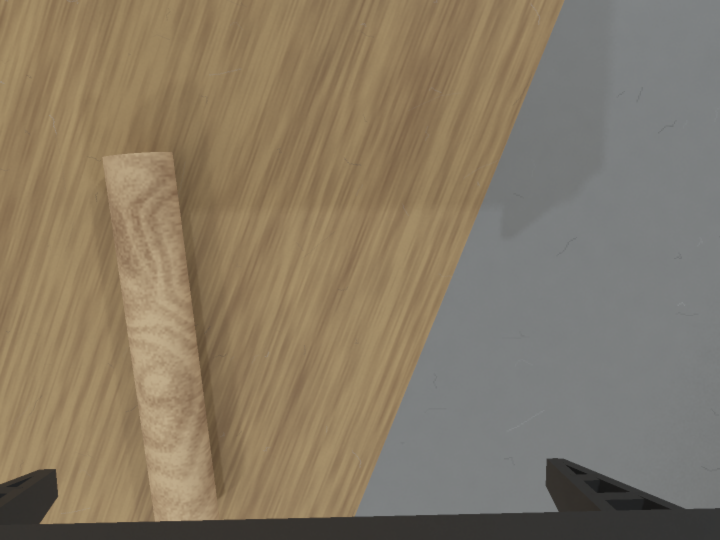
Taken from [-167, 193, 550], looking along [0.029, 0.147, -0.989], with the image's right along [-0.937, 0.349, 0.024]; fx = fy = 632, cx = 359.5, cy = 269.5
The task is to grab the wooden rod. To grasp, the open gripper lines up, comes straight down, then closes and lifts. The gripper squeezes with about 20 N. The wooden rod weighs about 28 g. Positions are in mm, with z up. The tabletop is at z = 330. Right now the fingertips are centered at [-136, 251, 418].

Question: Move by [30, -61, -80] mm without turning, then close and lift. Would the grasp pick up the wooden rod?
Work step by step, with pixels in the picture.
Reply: Open fingertips: [4, 237] and [330, 233]
Their height above the table: 8 mm
Way in: clear.
The fingers overlap it by 13 mm from their tips.
Width at the pads: 21 mm
Once gripped, the pads press on it head-on.
Weight: about 28 g
Center of mass: [164, 346], 38 mm horizontally from the middle of where it's gripped
The pads can hold that.
Answer: Yes

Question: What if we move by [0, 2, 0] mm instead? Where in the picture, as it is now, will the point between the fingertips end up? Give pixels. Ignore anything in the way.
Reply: [306, 485]

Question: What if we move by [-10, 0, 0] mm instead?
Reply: [345, 462]

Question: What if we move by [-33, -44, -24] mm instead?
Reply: [371, 228]

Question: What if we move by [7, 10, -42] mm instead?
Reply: [304, 446]

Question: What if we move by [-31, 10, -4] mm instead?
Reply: [449, 461]

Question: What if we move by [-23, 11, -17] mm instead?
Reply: [411, 452]

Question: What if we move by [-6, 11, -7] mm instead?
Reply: [344, 494]

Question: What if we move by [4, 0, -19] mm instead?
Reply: [293, 446]
